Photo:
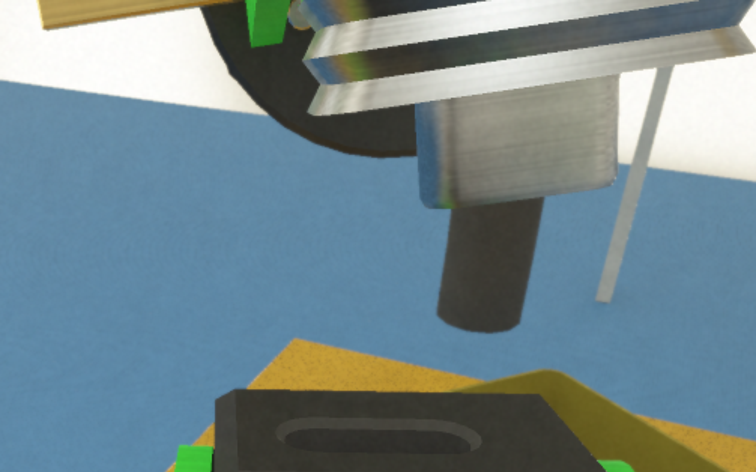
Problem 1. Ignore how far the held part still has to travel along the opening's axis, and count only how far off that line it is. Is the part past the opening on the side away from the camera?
Yes
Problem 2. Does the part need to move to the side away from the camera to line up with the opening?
No
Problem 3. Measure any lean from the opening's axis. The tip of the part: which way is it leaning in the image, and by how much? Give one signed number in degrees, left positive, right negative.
-9°
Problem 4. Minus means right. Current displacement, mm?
-11.6 mm
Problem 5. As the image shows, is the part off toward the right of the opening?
Yes
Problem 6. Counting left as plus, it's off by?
-11.6 mm
